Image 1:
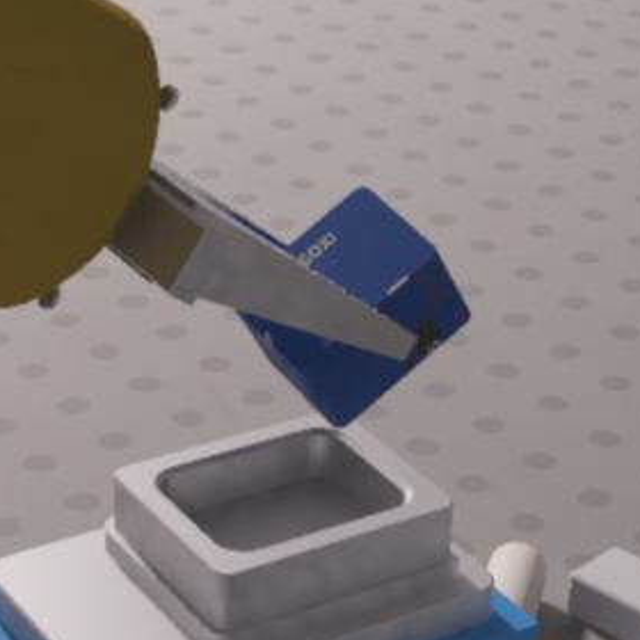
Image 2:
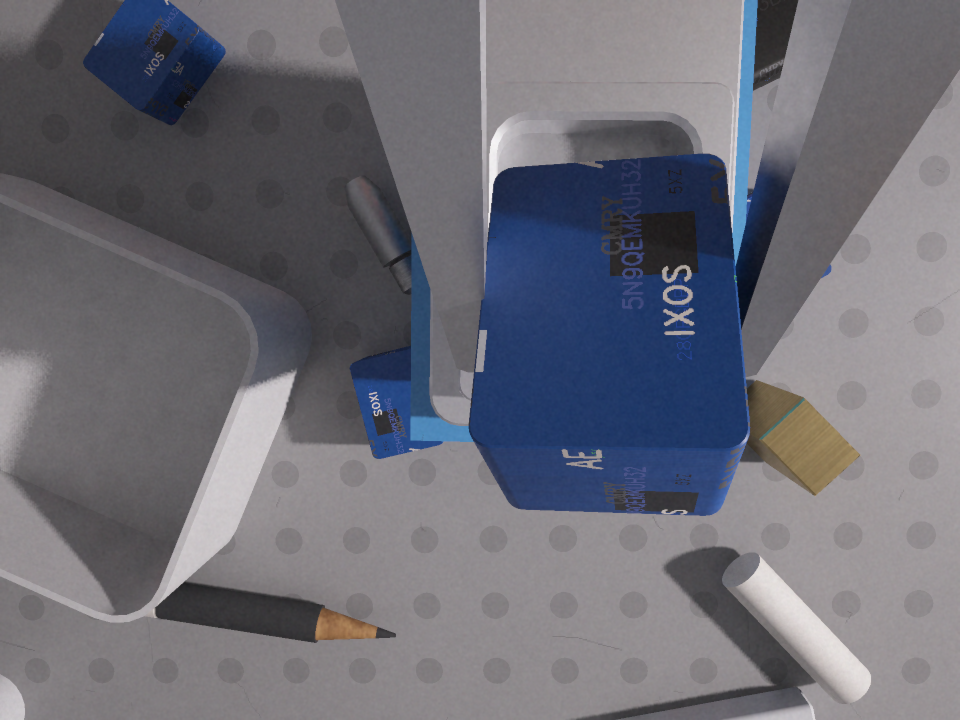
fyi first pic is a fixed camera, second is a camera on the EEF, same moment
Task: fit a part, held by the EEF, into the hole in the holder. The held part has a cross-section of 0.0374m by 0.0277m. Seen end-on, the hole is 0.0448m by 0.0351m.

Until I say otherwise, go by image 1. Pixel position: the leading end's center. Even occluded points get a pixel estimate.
(370, 338)
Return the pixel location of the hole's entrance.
(283, 487)
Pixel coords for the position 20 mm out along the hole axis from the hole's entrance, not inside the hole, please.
(285, 403)
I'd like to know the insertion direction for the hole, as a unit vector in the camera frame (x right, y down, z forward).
[-0.05, 0.90, 0.44]
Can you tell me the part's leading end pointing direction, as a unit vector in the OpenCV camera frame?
[0.32, 0.56, 0.77]
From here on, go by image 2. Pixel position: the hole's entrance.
(592, 246)
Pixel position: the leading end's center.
(611, 380)
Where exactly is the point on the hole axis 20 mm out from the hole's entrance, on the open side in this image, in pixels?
(607, 238)
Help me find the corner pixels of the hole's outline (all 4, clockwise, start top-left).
(497, 117), (697, 118), (685, 372), (492, 368)
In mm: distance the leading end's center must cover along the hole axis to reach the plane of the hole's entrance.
30.3 mm
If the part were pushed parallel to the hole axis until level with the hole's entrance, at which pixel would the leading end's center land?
(588, 359)
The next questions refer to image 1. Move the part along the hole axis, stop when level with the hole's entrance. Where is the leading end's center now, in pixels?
(364, 463)
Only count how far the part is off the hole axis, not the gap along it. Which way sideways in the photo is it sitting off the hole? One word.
right
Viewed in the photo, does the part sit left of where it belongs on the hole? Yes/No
No
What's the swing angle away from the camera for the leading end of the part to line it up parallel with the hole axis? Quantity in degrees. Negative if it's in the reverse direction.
-27.7
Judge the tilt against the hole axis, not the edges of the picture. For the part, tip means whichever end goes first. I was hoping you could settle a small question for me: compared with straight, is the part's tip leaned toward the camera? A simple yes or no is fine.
No
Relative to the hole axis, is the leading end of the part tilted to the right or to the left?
right
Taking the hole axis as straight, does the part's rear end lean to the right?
no
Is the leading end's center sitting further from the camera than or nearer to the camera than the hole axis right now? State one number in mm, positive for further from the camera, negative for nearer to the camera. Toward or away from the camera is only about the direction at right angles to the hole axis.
10.9
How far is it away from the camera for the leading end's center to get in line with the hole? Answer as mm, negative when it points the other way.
-10.9
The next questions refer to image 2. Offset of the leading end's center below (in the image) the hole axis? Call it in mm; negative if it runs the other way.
20.3
